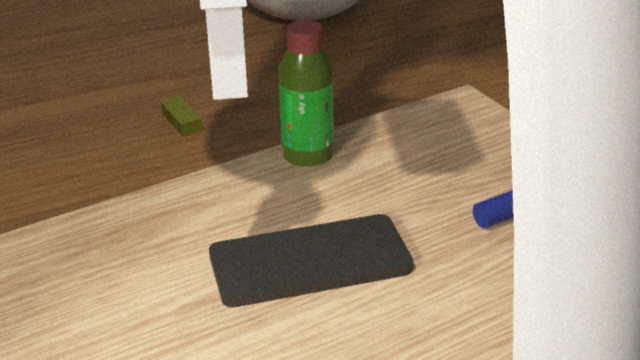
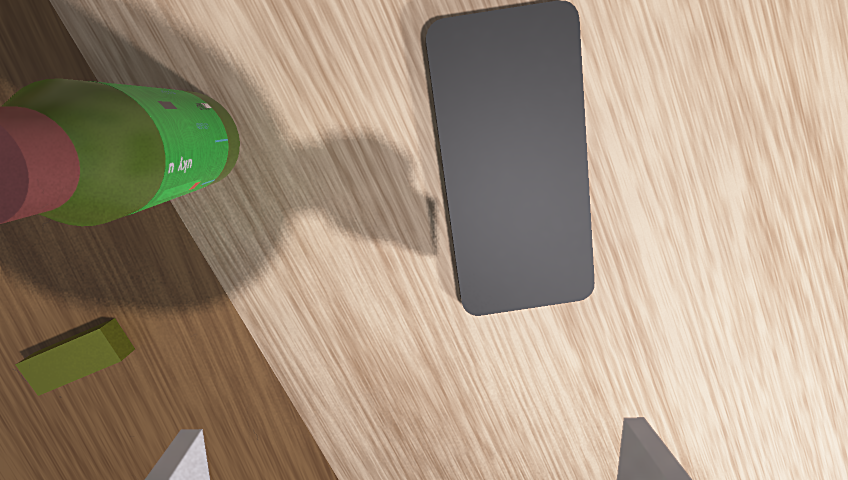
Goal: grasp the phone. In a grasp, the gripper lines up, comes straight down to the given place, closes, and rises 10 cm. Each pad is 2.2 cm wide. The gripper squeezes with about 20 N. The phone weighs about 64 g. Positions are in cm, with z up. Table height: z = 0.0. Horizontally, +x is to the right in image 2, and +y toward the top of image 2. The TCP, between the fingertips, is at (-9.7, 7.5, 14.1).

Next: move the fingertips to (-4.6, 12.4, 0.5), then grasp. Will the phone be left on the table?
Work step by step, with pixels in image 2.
Open fingertips: (425, 173) and (614, 171)
Their height above the table: 0.5 cm
Way in: clear.
The fingers overlap it by 0.4 cm from their tips.
Width at the pads: 7.0 cm
Once gripped, the pads press on it about 5° from head-on.
Weight: about 64 g
Center of mass: (514, 170), 0.1 cm horizontally from the middle of where it's gripped
The pads can hold that.
Answer: No.

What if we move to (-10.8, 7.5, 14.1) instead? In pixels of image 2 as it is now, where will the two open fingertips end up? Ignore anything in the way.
(163, 470) and (571, 458)

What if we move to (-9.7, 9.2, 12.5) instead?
(230, 364) and (595, 355)
